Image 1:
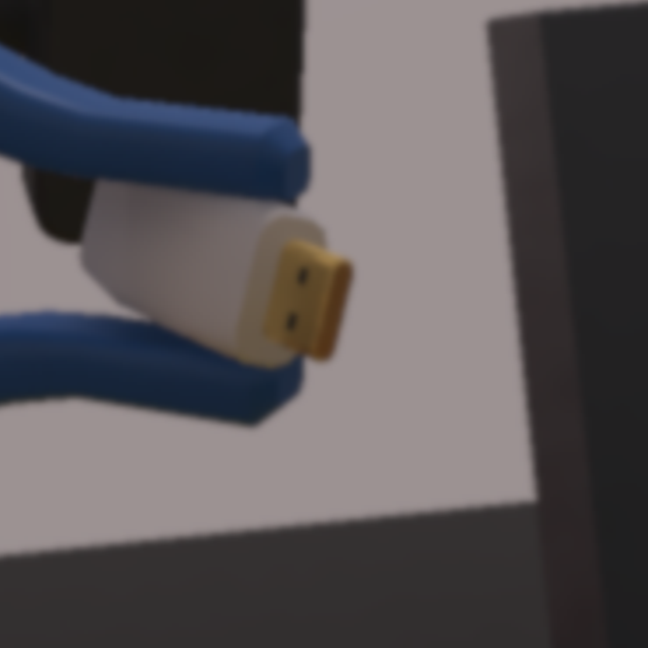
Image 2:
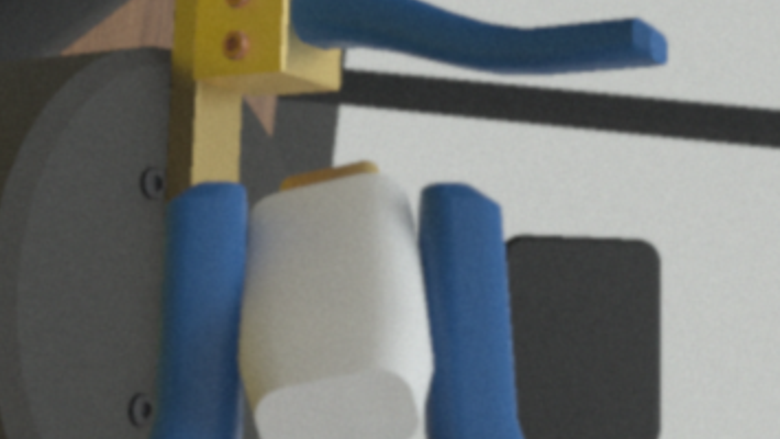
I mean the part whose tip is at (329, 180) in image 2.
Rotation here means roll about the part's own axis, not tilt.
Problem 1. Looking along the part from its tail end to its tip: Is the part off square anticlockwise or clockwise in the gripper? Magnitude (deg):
Anticlockwise, 15°

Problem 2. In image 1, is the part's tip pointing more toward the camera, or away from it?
Toward
